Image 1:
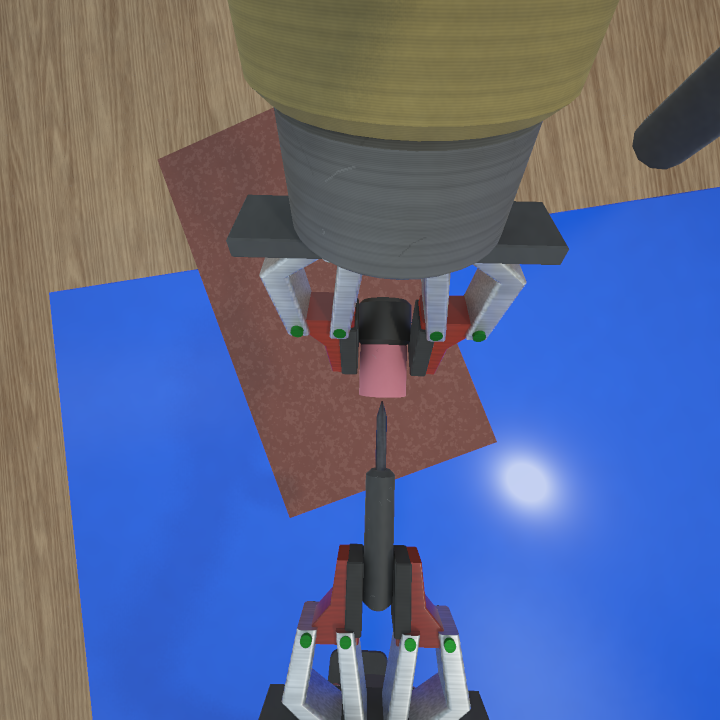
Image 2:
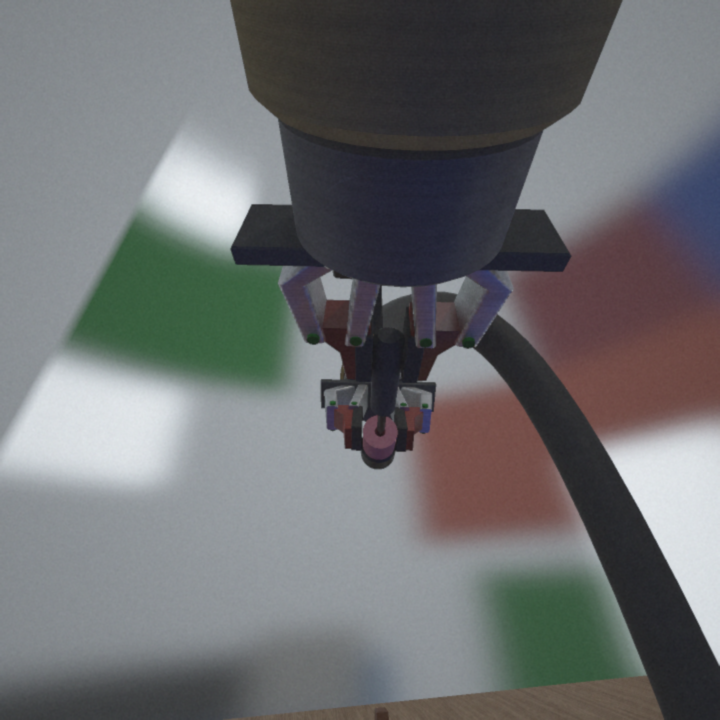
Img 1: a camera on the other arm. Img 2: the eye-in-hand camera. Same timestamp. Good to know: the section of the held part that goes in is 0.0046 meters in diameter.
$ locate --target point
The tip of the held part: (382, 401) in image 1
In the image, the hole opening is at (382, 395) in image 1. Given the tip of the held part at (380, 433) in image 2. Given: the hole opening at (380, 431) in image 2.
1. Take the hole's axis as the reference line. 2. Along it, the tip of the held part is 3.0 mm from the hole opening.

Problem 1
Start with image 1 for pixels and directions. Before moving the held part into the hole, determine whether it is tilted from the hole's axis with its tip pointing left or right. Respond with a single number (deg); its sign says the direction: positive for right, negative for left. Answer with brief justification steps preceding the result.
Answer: Tip at (382, 401)
50 mm back along its center line: (379, 520)
If it were straight, that would be at (379, 515)
The difference has a component of 0.3 px right
At about 2.33 px/mm, that's 0.3 / 2.33 = 0.1 mm
Its tail end leans asin(0.1 / 50) = 0° that way
Answer: 0
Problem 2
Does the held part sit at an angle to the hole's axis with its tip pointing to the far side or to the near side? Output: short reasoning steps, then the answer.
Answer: Tip at (382, 401)
50 mm back along its center line: (379, 520)
If it were straight, that would be at (379, 515)
The difference has a component of 5.4 px to the near side
At about 1.07 px/mm, that's 5.4 / 1.07 = 5.0 mm
Its tail end leans asin(5.0 / 50) = 6° that way, so its tip points to the far side
Answer: far side
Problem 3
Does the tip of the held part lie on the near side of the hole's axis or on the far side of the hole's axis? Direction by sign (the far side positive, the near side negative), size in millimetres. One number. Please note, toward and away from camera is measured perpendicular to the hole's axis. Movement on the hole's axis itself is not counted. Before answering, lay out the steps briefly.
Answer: Image 1: tip at (382, 401), hole at (382, 395)
Image 2: tip at (380, 433), hole at (380, 431)
Let g be the gap along the axis, d the offset away from image 1's camera, and s the offset to the right in image 1
s ≈ 0.0 mm
In image 1 it looks 2.7 mm out along the axis: 0.99 g - 0.1 d = 2.7
In image 2 it looks -1.3 mm out along the axis: 0.36 g - 0.92 d + 0.14 s = -1.3
Solving: g = 3.0 mm, d = 2.6 mm
Answer: 2.6
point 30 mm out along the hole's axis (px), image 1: (380, 464)
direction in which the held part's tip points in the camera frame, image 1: [0.03, -0.99, 0.12]
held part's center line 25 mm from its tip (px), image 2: (382, 411)
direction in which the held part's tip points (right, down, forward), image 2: [-0.01, 0.63, 0.77]
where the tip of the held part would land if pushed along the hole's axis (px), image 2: (380, 435)
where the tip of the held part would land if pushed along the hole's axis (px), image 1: (382, 394)
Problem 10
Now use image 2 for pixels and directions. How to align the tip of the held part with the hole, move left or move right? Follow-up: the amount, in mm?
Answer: left, 0.4 mm
